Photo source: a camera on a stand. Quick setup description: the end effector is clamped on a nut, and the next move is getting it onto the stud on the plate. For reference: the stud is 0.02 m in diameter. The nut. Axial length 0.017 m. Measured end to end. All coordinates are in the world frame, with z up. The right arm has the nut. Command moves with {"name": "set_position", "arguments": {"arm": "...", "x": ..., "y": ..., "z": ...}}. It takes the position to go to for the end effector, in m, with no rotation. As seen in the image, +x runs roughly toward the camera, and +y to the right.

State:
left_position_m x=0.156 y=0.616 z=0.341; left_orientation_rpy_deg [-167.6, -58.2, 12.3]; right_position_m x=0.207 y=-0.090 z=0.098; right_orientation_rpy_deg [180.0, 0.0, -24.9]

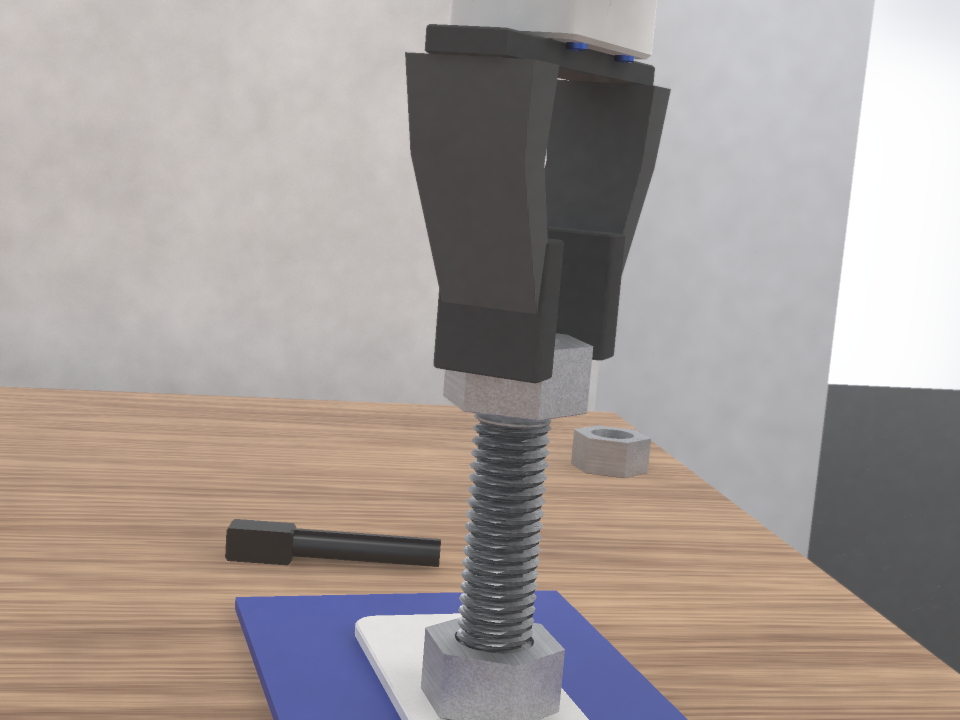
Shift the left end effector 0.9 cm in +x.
{"name": "set_position", "arguments": {"arm": "left", "x": 0.165, "y": 0.616, "z": 0.341}}
